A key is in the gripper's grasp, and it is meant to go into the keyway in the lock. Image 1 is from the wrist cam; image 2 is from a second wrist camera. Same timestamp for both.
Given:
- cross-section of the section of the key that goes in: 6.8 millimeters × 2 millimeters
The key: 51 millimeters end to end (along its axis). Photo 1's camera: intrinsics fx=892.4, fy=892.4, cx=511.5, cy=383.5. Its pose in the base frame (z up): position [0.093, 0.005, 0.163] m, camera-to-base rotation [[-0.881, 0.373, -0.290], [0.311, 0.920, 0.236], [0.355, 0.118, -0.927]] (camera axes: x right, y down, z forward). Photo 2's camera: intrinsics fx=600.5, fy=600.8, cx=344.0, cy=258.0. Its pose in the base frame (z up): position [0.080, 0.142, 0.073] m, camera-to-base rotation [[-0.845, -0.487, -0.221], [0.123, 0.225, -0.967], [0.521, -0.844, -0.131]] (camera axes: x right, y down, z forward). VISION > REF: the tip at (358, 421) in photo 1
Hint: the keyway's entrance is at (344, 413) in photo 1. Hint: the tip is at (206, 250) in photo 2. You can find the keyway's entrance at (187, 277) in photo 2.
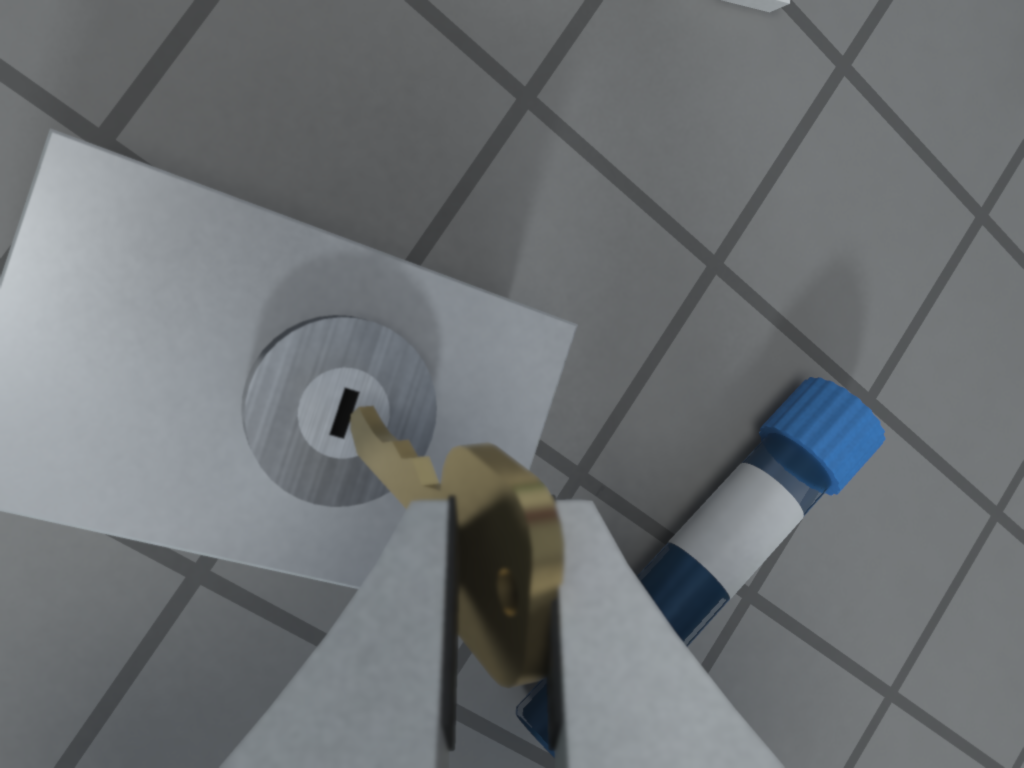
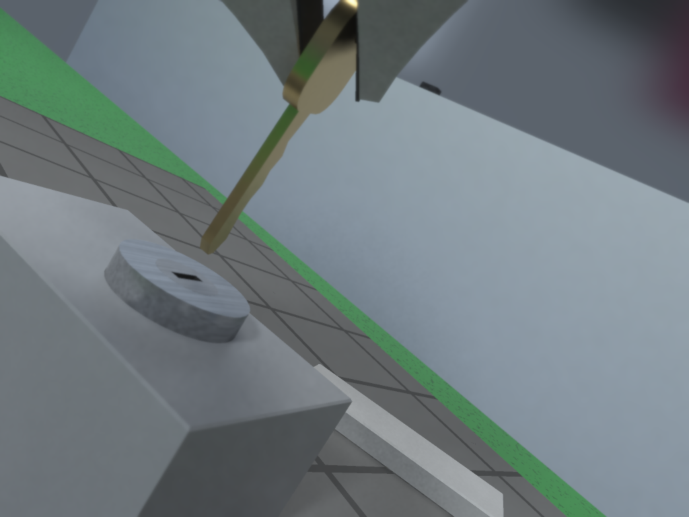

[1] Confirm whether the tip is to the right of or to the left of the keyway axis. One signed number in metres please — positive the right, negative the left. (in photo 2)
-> 0.0006

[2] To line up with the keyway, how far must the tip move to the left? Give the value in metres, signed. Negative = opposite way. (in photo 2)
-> 0.0006

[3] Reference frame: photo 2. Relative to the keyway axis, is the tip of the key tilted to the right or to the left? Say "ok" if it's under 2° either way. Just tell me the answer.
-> left

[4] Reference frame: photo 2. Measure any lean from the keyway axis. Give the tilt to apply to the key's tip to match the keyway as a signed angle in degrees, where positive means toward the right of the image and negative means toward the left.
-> +3°

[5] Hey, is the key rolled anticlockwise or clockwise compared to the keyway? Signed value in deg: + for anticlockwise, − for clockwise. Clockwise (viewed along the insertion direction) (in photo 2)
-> 20

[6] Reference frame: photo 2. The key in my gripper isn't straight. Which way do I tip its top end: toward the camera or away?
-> Away from the camera.

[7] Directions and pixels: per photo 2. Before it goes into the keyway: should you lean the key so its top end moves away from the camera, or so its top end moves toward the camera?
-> away
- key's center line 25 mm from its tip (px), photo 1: (428, 493)
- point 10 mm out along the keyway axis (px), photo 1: (358, 424)
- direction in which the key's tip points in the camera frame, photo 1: [-0.45, -0.28, 0.85]
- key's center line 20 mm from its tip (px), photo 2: (264, 163)
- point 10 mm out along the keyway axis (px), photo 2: (213, 231)
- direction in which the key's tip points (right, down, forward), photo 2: [-0.58, 0.76, 0.31]
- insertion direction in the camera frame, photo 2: [-0.52, 0.84, 0.13]
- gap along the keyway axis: 0.0063 m
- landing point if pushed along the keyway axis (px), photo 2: (189, 279)
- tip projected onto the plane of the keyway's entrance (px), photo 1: (349, 414)

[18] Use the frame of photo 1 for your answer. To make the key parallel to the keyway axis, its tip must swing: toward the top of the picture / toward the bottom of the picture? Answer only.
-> down

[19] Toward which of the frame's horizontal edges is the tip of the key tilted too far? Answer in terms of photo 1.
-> Toward the top edge
